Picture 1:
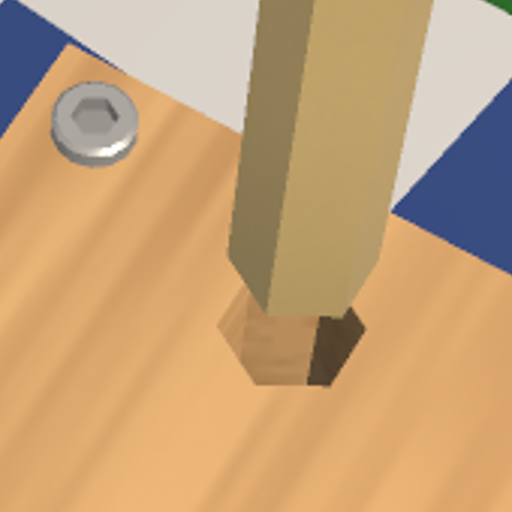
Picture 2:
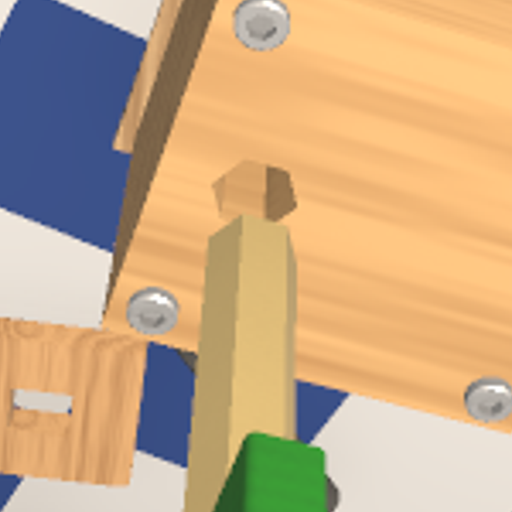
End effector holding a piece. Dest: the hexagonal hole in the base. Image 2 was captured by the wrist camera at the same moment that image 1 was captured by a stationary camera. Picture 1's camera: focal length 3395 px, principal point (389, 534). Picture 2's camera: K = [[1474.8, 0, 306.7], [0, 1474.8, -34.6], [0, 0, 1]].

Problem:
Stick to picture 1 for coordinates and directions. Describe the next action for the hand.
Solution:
It's lined up and straight, so slide it straight in.
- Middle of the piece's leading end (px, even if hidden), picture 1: (302, 261)
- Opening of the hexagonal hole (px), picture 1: (291, 327)
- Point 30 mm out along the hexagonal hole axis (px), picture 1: (328, 111)
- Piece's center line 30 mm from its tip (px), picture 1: (342, 27)
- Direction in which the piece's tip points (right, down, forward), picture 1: [-0.11, 0.41, 0.91]
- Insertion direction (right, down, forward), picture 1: [-0.11, 0.41, 0.91]
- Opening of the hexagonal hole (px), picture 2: (254, 195)
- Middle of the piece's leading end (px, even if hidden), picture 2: (252, 247)
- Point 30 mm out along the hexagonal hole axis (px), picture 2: (246, 368)
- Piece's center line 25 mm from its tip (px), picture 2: (245, 403)
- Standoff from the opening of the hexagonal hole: 10 mm
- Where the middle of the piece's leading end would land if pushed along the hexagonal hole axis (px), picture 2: (255, 195)
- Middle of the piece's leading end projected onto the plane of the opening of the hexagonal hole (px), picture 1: (291, 327)

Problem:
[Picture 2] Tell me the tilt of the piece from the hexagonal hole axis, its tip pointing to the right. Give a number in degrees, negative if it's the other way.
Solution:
0

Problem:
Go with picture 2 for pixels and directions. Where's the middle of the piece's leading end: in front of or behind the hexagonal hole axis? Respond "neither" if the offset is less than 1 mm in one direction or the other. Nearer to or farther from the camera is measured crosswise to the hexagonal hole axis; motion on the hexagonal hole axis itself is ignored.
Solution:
neither
